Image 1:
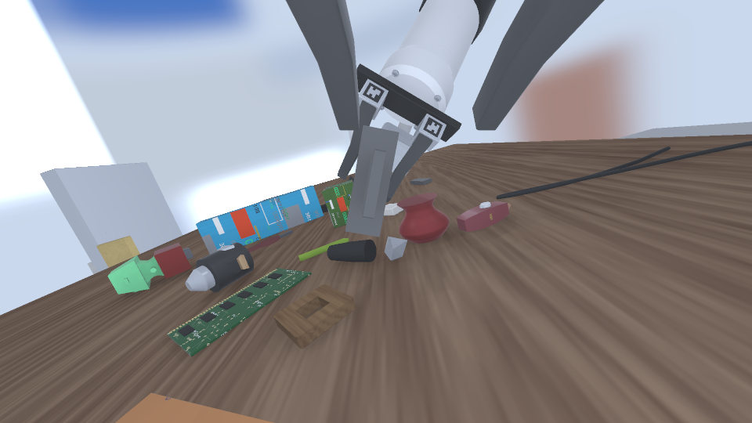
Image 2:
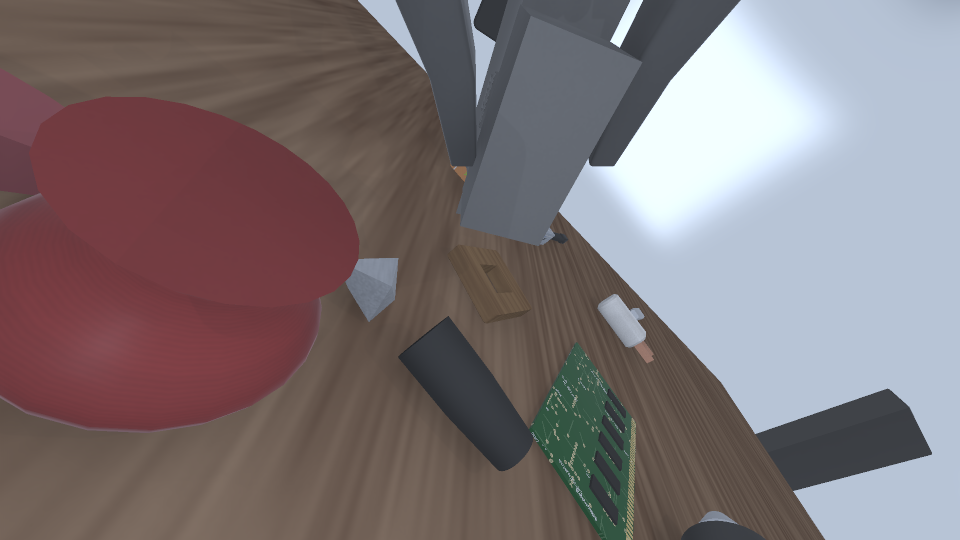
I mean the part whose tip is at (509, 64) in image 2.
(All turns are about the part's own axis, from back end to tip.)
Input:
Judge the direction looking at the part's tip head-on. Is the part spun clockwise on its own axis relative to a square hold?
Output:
No

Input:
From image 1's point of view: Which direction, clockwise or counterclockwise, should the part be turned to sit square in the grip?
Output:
Clockwise

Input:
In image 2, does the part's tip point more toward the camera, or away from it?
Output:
Away
